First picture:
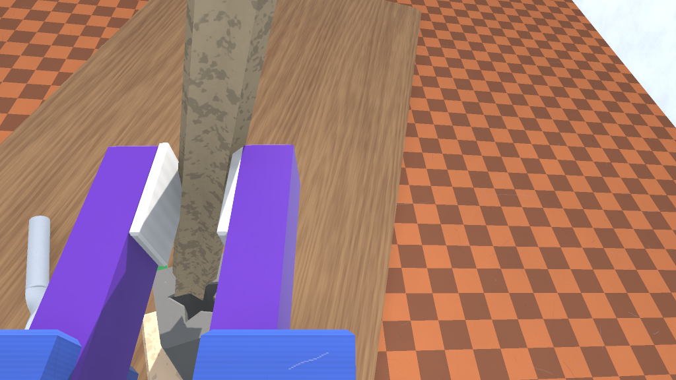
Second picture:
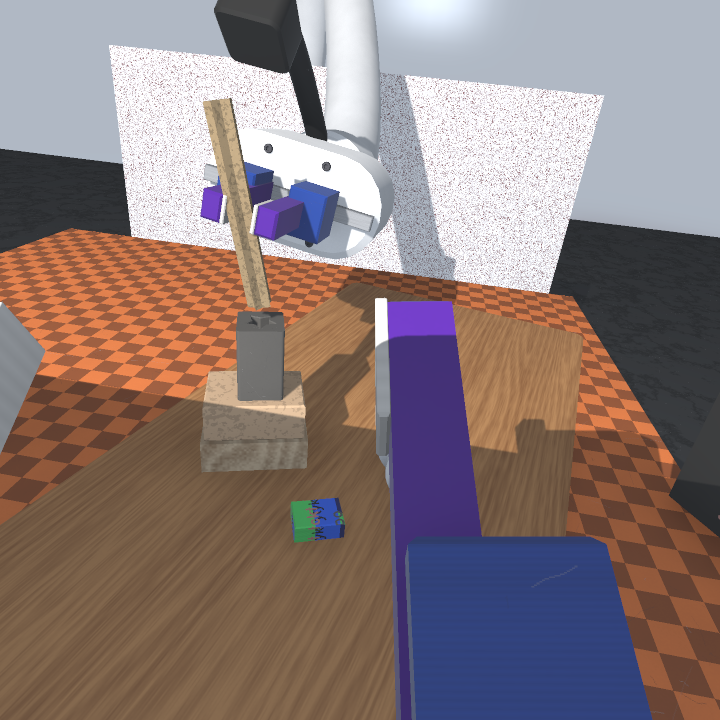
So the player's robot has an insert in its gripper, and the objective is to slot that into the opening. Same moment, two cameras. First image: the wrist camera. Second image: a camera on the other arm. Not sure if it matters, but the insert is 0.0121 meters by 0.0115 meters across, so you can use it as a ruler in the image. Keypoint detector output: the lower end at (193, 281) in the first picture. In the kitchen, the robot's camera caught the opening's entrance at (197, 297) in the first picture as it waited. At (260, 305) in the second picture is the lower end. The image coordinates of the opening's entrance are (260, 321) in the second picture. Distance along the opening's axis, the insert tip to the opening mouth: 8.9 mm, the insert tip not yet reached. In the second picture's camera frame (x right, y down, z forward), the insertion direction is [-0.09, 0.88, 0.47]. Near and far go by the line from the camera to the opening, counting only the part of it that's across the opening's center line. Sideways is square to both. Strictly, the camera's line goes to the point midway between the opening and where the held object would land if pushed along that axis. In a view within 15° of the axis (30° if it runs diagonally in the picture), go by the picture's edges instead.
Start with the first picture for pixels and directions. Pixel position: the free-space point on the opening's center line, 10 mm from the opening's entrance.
(193, 282)
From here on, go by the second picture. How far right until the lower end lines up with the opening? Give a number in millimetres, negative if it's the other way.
0.0
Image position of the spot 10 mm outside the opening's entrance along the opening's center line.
(260, 302)
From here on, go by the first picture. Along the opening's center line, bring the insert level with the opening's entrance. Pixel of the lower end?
(197, 294)
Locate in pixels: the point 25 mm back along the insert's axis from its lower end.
(199, 232)
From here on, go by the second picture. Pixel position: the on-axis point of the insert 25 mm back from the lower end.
(250, 256)
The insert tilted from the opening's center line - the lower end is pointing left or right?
Right
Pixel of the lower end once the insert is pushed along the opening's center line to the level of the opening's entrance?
(260, 321)
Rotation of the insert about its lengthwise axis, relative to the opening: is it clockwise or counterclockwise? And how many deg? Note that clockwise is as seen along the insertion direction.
22 deg clockwise
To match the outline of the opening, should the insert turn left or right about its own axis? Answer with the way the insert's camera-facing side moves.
Right
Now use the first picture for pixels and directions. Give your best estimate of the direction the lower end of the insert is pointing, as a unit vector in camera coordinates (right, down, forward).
[-0.32, 0.63, 0.71]
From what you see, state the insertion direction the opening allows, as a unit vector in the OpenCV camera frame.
[-0.14, 0.61, 0.78]
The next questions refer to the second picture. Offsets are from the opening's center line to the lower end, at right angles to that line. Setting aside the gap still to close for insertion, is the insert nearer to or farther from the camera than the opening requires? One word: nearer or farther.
nearer
